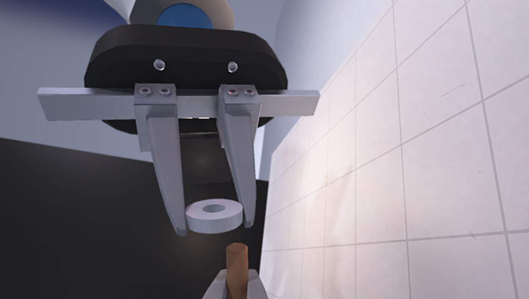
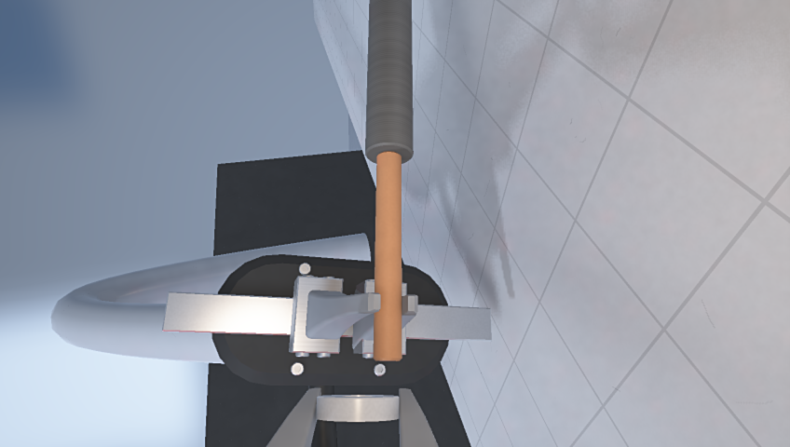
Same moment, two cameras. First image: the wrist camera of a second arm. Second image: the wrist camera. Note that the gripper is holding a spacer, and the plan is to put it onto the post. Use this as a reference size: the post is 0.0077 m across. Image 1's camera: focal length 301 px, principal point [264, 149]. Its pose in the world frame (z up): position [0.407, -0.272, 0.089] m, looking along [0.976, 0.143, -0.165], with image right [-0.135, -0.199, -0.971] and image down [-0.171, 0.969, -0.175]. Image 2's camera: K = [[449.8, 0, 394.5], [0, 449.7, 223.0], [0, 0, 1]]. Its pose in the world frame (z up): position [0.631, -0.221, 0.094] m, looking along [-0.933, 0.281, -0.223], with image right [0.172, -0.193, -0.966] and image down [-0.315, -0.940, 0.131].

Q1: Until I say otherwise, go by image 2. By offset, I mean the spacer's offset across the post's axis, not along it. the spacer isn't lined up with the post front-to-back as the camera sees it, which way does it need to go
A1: back, away from the camera
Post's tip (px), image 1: [237, 247]
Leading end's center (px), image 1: [214, 221]
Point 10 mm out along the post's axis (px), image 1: [236, 220]
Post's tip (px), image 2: [387, 360]
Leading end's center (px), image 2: [358, 396]
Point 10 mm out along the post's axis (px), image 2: [387, 401]
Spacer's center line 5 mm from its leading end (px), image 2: [357, 417]
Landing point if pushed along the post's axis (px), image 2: [359, 360]
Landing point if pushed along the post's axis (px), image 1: [215, 243]
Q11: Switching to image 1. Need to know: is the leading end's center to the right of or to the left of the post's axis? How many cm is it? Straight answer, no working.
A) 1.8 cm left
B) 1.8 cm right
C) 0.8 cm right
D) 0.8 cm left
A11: D
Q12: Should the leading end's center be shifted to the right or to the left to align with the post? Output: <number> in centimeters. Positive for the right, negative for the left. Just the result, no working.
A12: 0.8
